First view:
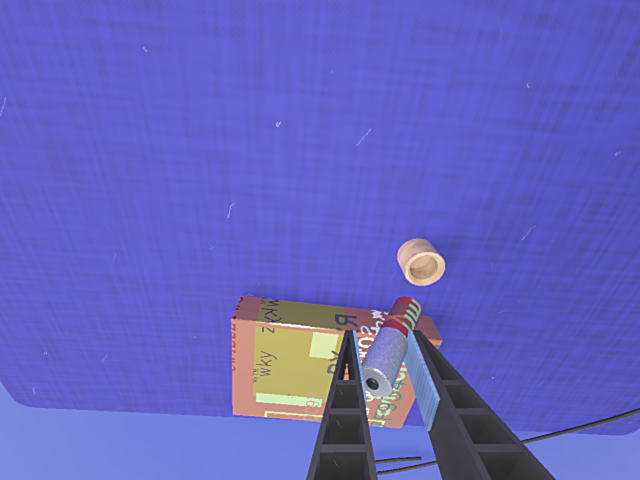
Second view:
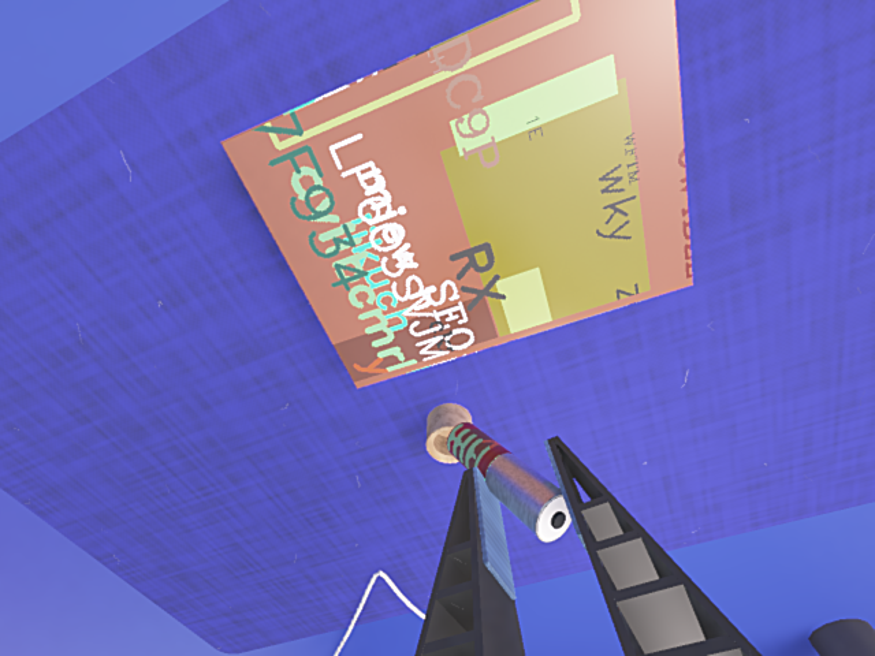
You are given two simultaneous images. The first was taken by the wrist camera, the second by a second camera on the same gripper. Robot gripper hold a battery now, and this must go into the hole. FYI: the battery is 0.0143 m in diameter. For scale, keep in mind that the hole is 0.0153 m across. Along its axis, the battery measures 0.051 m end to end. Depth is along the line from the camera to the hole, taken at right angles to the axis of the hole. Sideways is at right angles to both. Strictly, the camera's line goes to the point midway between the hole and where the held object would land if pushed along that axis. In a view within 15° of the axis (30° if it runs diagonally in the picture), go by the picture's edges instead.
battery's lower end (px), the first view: [407, 307]
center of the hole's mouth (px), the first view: [425, 269]
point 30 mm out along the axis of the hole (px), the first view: [448, 306]
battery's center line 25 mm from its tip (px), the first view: [393, 339]
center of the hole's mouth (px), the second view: [450, 445]
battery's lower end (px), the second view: [462, 438]
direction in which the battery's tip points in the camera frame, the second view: [-0.46, -0.18, 0.87]
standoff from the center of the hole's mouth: 1.47 cm
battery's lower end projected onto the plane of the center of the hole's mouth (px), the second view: [460, 414]
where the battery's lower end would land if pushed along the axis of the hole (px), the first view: [400, 290]
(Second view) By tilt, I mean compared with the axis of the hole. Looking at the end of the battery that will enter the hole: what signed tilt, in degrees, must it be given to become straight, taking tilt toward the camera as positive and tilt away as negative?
13°
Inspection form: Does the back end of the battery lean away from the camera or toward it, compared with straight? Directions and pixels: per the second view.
The back end leans 13° toward the camera.
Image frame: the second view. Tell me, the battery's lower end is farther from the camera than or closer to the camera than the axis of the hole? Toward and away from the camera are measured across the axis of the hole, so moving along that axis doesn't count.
closer
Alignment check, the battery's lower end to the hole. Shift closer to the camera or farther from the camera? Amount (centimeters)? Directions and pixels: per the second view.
1.74 cm farther
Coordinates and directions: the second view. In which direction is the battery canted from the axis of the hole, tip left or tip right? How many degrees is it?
28° left
